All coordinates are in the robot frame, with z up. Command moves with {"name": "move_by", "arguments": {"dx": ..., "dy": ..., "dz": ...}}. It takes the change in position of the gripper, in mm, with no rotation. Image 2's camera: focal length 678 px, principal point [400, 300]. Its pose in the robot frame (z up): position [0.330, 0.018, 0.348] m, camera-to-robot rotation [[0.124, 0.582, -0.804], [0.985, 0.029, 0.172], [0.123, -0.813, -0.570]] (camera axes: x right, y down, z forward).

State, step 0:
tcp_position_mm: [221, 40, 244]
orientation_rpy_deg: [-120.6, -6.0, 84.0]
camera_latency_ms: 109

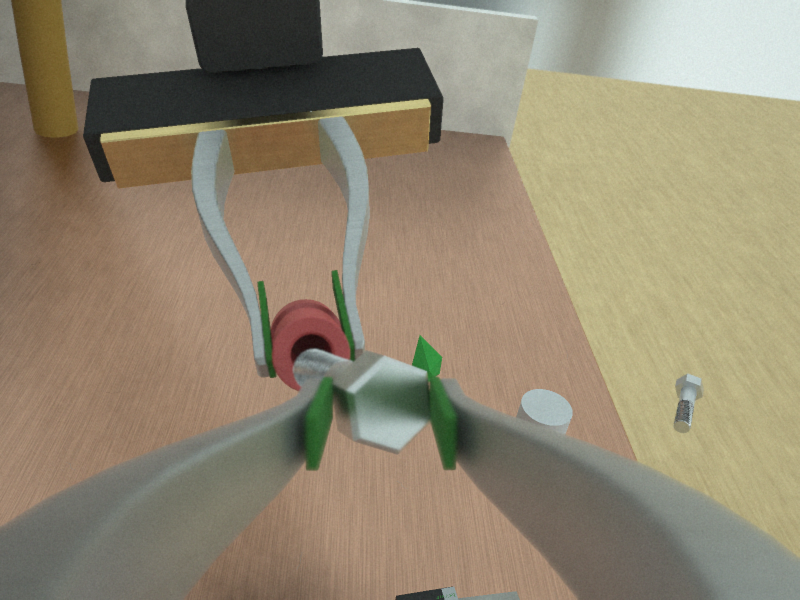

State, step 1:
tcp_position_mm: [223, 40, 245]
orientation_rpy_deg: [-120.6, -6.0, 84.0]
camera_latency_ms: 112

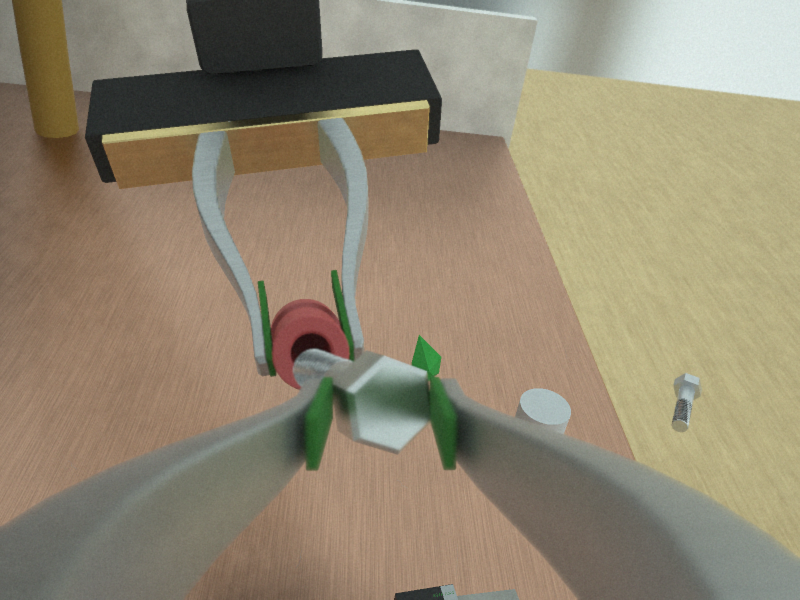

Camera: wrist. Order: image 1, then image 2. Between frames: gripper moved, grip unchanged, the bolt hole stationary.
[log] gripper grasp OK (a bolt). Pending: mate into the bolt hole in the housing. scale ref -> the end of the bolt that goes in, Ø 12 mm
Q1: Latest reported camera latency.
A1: 112 ms
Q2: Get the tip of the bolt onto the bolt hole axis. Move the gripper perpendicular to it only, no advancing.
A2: {"name": "move_by", "arguments": {"dx": -1, "dy": 0, "dz": 2}}
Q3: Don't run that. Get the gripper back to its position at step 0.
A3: {"name": "move_by", "arguments": {"dx": -2, "dy": 0, "dz": -1}}
